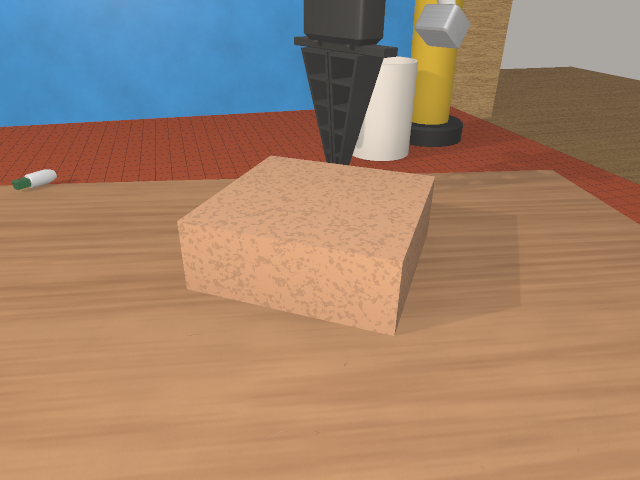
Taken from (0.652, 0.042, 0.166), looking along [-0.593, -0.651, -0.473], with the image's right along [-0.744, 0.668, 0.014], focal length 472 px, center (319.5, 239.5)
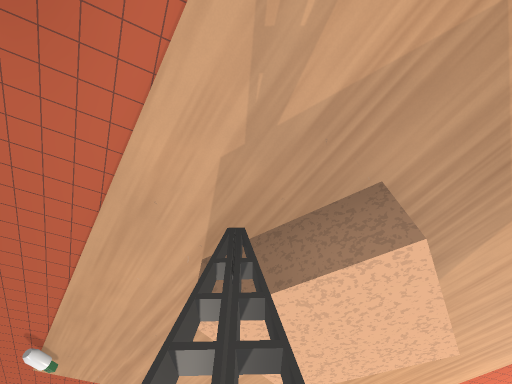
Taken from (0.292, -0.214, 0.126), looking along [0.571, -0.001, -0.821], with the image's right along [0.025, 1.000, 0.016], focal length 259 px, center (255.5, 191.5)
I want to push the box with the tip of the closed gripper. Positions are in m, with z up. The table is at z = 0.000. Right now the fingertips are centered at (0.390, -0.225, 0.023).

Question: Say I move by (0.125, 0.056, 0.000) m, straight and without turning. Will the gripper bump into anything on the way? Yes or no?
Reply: Yes

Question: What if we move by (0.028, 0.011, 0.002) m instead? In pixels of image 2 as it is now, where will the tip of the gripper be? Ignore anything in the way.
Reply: (258, 269)

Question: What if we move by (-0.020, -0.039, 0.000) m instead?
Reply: (155, 206)

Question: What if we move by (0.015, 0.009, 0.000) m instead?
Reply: (254, 251)
